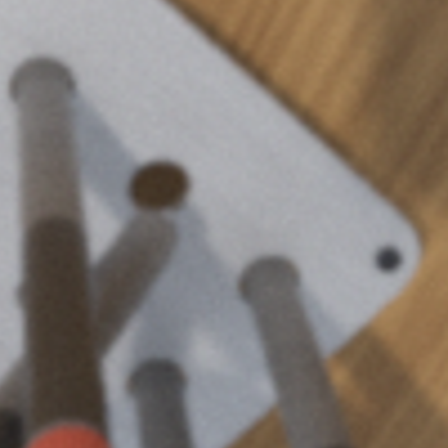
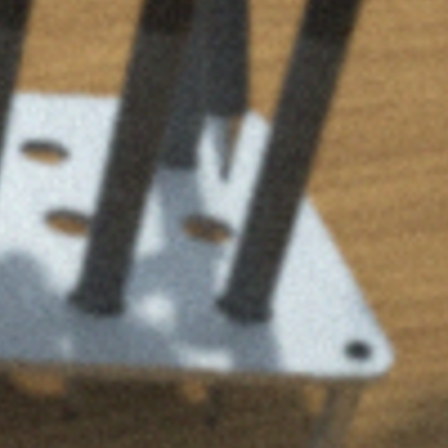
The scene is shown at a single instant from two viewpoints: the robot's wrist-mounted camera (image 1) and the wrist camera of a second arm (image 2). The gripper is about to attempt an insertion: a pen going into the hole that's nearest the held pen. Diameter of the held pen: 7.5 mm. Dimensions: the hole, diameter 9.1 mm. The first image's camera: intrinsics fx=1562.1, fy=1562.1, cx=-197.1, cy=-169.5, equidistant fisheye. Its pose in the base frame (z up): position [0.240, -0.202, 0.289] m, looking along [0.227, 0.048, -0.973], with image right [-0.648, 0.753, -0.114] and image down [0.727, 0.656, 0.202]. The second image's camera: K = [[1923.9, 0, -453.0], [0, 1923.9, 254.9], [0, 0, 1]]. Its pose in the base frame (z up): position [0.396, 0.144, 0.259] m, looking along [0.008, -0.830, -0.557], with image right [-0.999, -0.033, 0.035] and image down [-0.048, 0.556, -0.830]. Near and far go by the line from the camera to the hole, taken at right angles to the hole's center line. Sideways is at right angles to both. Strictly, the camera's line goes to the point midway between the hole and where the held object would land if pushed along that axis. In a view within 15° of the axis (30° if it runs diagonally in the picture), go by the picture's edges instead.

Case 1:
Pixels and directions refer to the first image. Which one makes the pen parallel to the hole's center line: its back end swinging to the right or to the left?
Right
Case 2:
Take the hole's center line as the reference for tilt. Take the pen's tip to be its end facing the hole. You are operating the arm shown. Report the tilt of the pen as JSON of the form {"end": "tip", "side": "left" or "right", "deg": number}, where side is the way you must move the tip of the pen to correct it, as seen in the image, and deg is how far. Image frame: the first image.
{"end": "tip", "side": "left", "deg": 16}
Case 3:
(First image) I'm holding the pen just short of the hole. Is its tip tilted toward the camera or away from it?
Away from the camera.
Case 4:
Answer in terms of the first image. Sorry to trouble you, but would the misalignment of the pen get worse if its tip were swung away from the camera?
Yes
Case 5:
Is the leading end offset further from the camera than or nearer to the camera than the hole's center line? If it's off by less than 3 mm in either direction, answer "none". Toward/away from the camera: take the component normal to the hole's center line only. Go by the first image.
none
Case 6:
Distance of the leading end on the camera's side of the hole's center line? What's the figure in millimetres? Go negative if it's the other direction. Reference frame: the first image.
0.6
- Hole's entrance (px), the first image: (159, 188)
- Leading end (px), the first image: (170, 210)
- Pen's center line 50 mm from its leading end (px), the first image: (64, 356)
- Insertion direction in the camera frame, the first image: [0.11, -0.20, 0.97]
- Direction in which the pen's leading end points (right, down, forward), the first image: [0.43, -0.08, 0.90]
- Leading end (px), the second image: (225, 183)
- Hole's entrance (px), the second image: (207, 228)
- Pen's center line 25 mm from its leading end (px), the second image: (225, 29)
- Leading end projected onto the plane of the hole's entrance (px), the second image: (212, 228)
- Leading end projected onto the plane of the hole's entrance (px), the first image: (163, 183)
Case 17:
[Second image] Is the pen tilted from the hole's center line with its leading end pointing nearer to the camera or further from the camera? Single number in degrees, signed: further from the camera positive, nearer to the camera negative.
-15
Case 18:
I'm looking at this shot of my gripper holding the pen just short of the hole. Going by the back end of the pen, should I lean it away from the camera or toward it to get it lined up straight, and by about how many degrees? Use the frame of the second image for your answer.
Toward the camera, 15°
